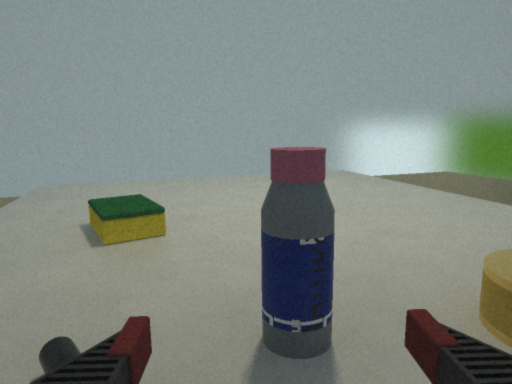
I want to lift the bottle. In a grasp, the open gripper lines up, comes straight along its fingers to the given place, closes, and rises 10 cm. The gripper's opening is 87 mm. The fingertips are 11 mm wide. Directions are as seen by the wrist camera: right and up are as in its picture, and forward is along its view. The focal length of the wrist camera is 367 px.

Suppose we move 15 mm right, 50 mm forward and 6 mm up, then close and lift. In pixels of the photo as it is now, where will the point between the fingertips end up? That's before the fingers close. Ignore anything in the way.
(303, 279)

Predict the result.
The fingers miss it, and close on air.

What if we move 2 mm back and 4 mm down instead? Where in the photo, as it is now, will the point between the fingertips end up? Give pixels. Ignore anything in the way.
(279, 344)

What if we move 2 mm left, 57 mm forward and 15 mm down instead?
(268, 317)

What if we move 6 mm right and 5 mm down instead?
(295, 347)

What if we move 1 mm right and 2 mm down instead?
(282, 338)
